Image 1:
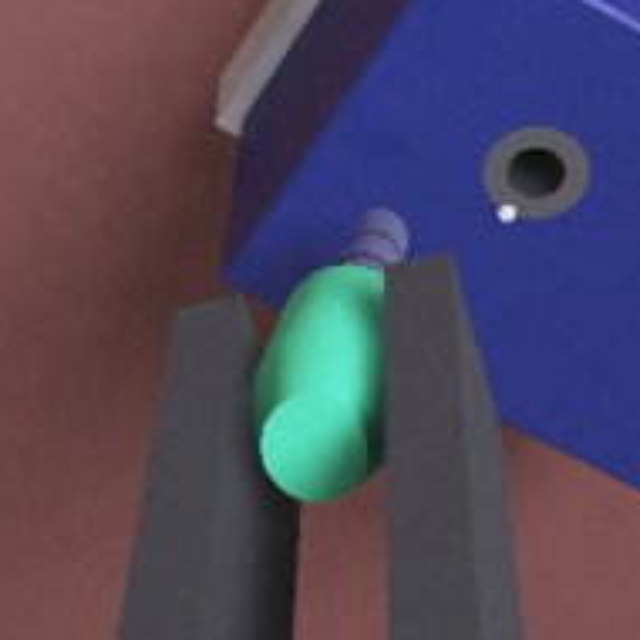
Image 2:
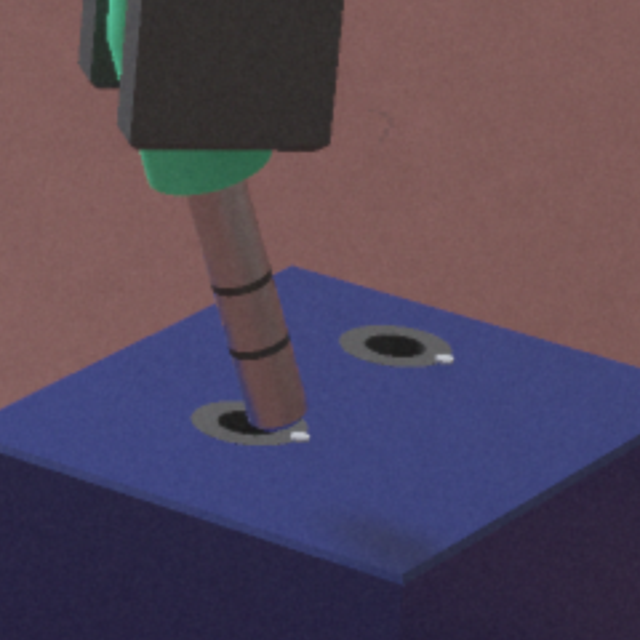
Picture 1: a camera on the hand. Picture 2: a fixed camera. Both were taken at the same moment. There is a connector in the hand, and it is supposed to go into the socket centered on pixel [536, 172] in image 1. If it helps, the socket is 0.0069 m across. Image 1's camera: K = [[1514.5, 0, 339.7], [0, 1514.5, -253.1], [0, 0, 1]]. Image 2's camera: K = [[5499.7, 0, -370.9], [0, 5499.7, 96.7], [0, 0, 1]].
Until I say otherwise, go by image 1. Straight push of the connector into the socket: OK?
Not yet. Tilt the connector's tail end 4° to the right and 19° away from the viewer, pivoting on its tip. Shift the connector 18 mm to the right and 1 mm toward the viewer. Then slide it straight in.
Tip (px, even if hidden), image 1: [380, 234]
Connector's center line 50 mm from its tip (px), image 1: [320, 428]
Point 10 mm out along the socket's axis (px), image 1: [545, 225]
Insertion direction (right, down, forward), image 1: [0.02, -0.31, 0.95]
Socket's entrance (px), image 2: [249, 423]
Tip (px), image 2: [280, 420]
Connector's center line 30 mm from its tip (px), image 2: [209, 165]
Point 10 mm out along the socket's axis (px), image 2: [257, 336]
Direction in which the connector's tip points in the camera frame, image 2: [0.28, 0.88, 0.37]
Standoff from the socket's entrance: 8 mm
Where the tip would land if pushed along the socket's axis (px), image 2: [273, 491]
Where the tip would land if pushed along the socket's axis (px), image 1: [379, 192]
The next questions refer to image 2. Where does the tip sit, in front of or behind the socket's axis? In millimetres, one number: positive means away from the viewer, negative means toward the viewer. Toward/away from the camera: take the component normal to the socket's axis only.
-18
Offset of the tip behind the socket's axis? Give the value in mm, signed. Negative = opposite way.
-18
